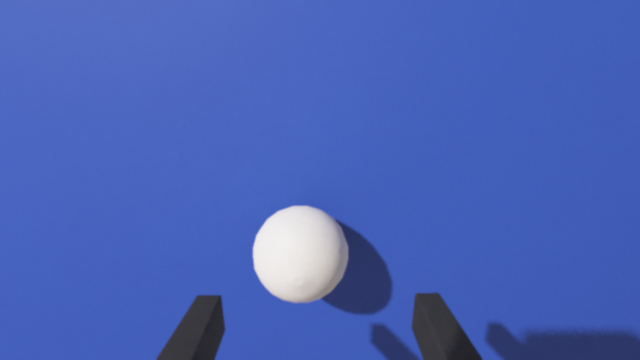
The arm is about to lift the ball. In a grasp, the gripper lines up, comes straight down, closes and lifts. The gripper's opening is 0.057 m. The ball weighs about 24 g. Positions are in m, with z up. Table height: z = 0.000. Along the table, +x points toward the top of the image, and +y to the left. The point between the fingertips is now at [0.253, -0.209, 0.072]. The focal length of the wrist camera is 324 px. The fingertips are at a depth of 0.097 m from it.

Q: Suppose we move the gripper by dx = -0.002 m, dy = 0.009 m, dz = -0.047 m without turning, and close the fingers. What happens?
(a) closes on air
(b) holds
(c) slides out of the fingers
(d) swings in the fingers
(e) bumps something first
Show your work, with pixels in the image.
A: Open fingertips: [231, 242] and [361, 241]
Their height above the table: 0.024 m
Way in: clear.
The fingers overlap it by 0.018 m from their tips.
Width at the pads: 0.041 m
Once gripped, the pads press on it about 10° from head-on.
Weight: about 24 g
Center of mass: [301, 252], 0.007 m horizontally from the middle of where it's gripped
The pads can hold that.
Answer: b

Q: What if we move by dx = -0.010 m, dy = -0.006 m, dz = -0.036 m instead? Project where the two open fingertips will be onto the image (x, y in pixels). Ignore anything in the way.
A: [262, 272] and [400, 271]

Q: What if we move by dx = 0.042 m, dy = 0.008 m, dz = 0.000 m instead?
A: [178, 180] and [397, 179]

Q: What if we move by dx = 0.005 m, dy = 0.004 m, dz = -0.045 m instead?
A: [241, 229] and [374, 228]

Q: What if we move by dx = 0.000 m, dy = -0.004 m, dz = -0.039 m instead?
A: [259, 247] and [396, 246]

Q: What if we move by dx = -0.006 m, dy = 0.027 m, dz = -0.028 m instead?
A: [173, 276] and [320, 275]

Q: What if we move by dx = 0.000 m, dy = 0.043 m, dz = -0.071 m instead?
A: [176, 216] and [288, 215]
